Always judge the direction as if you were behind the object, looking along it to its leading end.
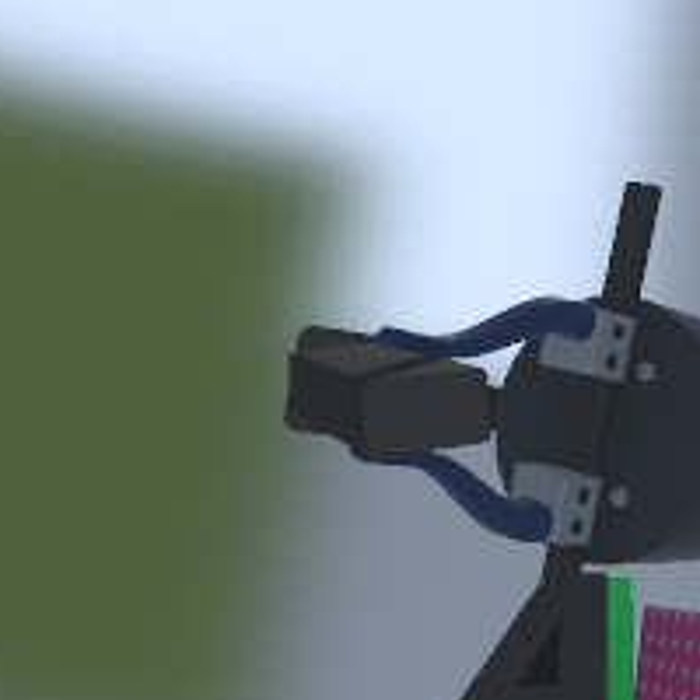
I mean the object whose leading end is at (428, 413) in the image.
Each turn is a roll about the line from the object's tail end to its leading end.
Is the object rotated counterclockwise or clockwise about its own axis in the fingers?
Clockwise
